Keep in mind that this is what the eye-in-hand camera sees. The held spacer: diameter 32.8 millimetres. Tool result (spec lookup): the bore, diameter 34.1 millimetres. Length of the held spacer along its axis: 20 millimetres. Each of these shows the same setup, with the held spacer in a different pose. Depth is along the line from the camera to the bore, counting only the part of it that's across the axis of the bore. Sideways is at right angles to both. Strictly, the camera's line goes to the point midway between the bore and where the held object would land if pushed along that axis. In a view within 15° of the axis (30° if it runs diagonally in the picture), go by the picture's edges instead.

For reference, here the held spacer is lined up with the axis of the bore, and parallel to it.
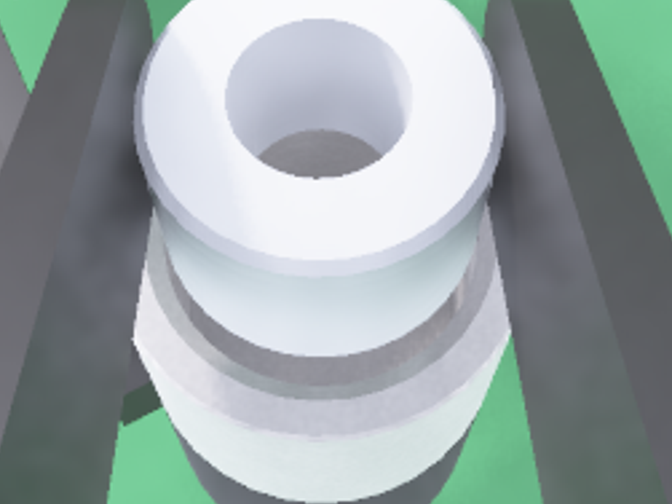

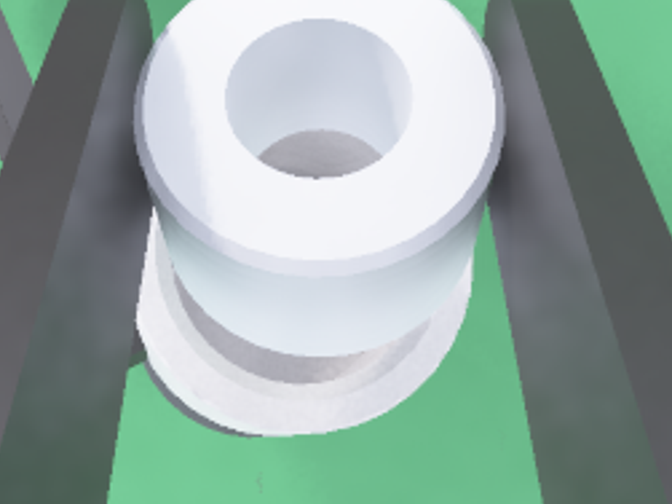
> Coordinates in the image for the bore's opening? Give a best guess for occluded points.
(303, 243)

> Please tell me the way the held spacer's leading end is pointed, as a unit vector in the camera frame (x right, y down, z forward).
[0.01, 0.59, 0.81]

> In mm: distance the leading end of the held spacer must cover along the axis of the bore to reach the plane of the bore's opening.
Can't tell exactly from nearly end-on: probably 24 to 38 mm. A side view would settle it.

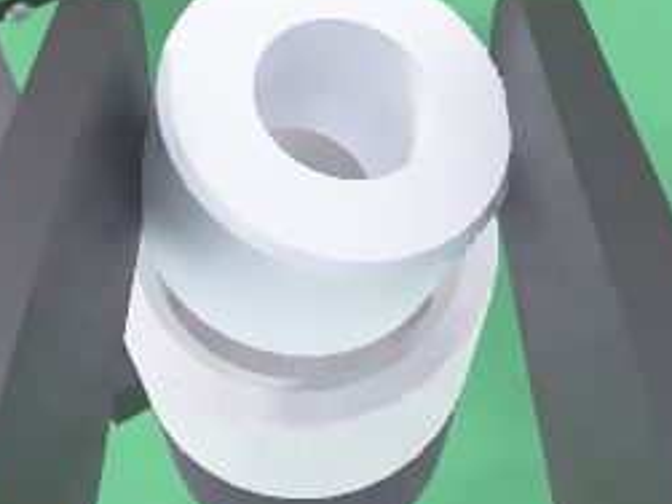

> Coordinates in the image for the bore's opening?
(300, 225)

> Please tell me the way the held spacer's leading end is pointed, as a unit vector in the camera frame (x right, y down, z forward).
[-0.22, 0.58, 0.79]

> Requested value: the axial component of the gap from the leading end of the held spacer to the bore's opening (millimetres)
12.6

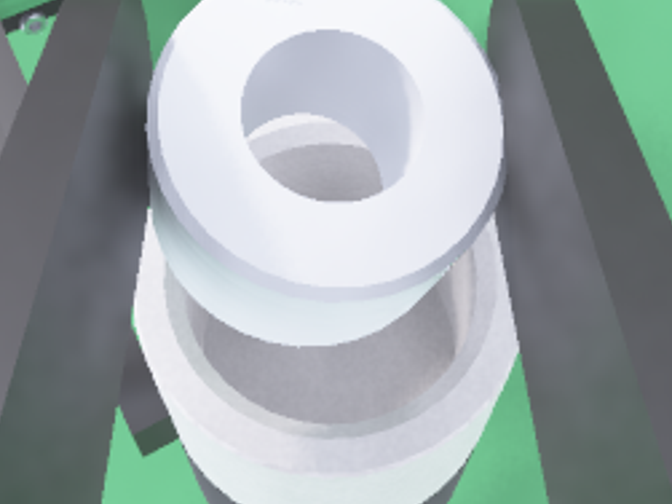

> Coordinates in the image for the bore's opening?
(330, 265)

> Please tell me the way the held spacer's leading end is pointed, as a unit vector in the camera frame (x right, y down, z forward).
[-0.13, 0.47, 0.88]

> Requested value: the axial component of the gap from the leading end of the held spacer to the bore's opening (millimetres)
13.4

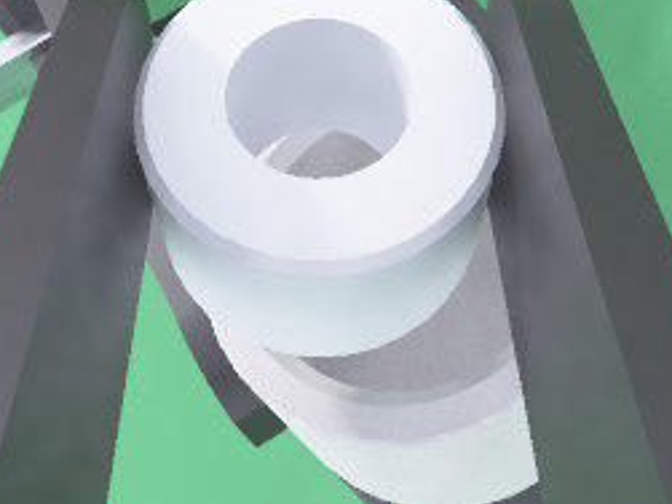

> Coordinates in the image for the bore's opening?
(395, 229)

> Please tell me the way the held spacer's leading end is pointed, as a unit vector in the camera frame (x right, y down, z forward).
[0.01, 0.59, 0.81]

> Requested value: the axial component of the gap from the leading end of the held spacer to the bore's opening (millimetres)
10.4
